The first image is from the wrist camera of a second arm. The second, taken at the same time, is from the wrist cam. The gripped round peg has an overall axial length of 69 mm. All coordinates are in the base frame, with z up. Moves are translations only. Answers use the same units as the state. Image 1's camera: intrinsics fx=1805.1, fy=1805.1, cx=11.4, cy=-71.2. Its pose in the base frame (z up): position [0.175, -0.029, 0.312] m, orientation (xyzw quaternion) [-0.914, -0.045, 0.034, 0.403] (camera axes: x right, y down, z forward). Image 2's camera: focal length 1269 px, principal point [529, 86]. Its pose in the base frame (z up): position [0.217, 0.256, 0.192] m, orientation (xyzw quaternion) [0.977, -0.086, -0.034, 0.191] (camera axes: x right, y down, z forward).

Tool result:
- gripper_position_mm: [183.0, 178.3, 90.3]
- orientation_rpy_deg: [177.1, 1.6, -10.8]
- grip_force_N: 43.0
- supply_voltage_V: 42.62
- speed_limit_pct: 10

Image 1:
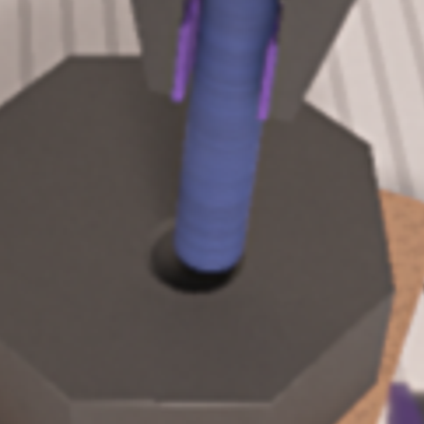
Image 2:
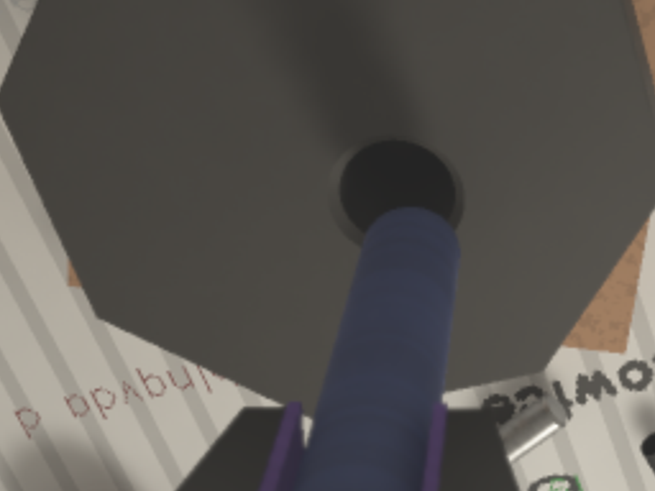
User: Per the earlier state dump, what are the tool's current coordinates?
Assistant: [183.0, 178.3, 90.3]
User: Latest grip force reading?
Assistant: 43.0 N
